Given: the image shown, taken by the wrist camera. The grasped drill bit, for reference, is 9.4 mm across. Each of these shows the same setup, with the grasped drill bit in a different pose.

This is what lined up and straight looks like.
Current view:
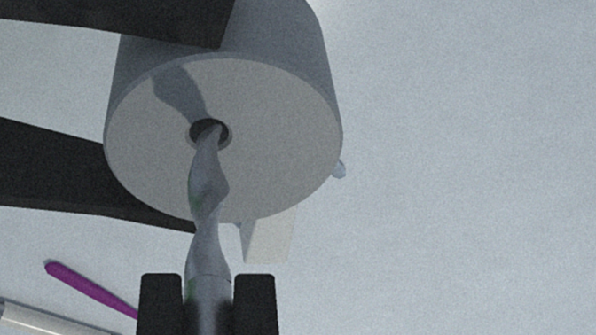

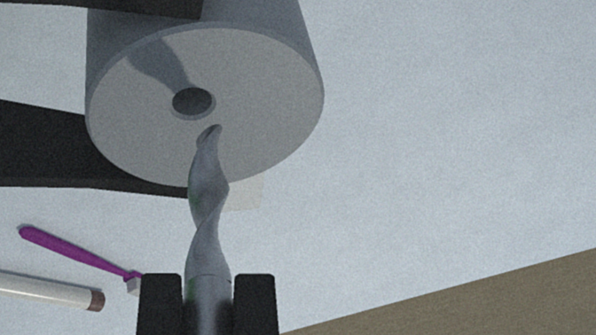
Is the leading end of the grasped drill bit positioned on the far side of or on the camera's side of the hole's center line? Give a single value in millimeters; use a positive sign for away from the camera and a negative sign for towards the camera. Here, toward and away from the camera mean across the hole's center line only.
5.1
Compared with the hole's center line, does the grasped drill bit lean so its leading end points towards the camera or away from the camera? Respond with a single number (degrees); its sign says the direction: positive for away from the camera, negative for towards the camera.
6

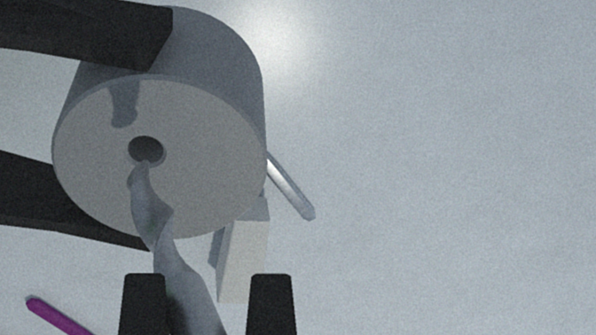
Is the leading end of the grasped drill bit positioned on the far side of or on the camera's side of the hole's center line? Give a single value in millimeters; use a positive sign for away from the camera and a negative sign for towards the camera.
-2.4
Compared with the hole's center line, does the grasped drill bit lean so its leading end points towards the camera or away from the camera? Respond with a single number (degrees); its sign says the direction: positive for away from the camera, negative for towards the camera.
12

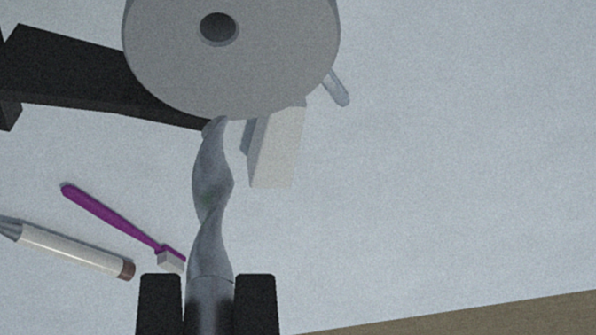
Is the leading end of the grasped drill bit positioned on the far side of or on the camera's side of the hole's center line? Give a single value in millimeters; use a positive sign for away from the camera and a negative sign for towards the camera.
3.9
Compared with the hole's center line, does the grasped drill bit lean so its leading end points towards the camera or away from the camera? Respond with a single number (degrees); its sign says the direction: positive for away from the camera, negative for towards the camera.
0

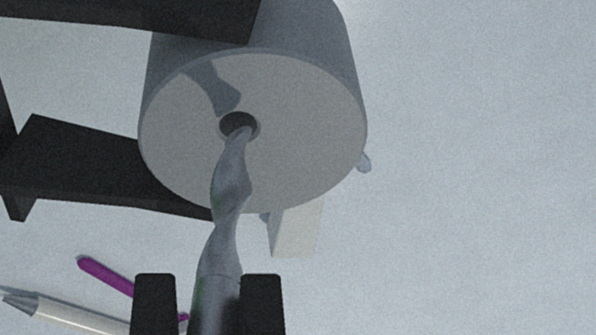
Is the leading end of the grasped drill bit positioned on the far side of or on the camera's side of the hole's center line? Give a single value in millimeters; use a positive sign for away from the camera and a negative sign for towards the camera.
-3.1
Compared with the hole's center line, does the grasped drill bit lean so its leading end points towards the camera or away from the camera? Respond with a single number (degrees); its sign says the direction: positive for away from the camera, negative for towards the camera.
0

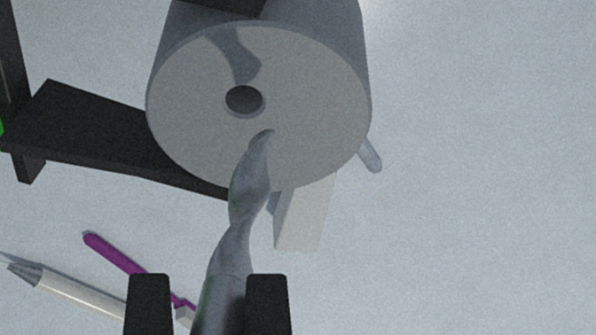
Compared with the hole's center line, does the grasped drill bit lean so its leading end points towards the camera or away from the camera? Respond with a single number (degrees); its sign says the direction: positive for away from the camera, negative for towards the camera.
0

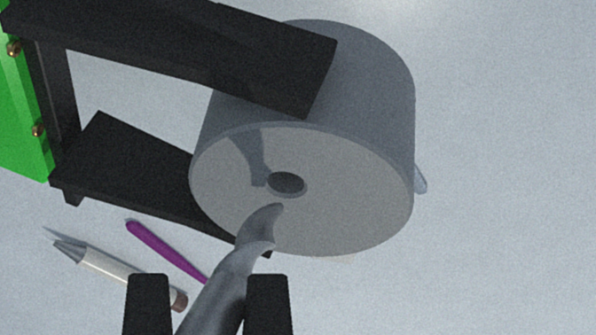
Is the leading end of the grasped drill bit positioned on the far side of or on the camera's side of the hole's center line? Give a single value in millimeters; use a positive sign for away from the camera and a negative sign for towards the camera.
5.2
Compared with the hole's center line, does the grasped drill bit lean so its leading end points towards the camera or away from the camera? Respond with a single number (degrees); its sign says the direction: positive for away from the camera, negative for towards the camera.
34

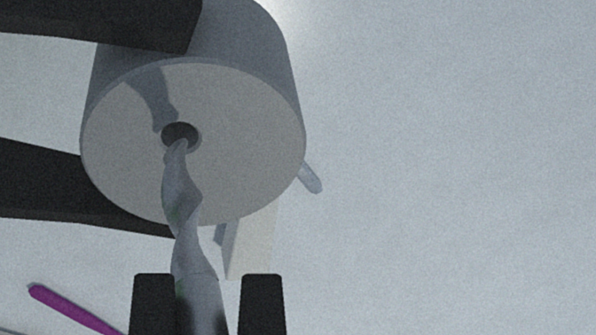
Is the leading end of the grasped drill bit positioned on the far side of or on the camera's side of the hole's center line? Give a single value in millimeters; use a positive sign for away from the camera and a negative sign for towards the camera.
-1.2
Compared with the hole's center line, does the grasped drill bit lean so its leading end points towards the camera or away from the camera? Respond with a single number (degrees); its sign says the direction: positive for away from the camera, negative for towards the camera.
3
